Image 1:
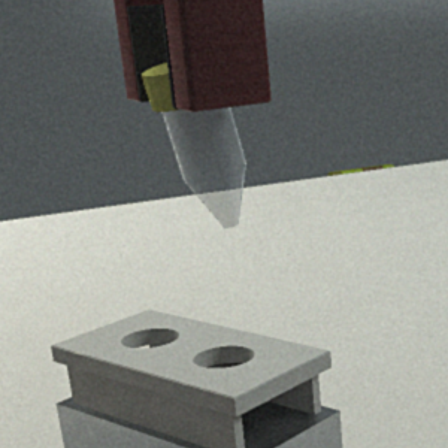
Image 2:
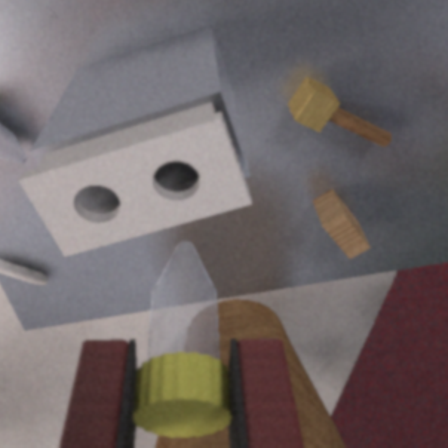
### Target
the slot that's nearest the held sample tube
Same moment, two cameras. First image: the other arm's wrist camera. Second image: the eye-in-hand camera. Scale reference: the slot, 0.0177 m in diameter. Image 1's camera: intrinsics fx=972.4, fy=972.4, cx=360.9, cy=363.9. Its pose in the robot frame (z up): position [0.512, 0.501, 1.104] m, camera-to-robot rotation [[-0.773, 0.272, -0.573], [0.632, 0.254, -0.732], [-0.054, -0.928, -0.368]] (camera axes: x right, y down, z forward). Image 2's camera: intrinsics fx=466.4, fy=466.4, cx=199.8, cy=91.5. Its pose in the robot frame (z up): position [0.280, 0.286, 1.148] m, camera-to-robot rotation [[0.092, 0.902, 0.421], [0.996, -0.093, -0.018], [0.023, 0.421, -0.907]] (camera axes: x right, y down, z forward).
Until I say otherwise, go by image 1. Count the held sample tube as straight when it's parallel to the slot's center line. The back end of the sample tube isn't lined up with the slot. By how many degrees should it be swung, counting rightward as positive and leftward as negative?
+10°

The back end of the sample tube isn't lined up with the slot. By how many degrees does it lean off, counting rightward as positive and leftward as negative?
-10°

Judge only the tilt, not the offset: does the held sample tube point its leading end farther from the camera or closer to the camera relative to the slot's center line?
Farther

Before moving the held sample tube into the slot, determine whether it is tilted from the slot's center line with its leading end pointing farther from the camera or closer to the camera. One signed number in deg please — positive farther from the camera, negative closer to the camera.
4

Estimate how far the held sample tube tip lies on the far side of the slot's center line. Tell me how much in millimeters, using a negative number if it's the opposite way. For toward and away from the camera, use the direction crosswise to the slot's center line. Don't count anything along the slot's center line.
-1.2

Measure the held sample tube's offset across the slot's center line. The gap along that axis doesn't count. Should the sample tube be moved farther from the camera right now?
Yes

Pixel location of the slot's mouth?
[223, 356]

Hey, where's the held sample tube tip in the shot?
[231, 225]

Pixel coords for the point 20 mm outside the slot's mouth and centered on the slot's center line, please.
[216, 290]

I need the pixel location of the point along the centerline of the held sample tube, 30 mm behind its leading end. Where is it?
[198, 117]

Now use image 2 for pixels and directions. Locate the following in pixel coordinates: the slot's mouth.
[176, 181]

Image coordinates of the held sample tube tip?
[185, 245]

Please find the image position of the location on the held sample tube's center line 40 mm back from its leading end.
[182, 399]

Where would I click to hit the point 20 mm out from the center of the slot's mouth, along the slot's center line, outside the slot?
[175, 217]

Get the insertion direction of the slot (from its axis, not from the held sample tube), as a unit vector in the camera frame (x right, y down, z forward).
[-0.02, -0.42, 0.91]

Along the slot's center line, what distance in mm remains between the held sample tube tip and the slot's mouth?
38.3 mm

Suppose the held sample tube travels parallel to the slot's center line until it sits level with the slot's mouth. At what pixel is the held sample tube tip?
[185, 170]

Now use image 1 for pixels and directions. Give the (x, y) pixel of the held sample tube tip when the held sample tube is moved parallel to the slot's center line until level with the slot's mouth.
[244, 356]

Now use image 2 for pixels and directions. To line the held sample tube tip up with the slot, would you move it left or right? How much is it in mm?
Left, 3.4 mm

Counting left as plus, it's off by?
-3.4 mm
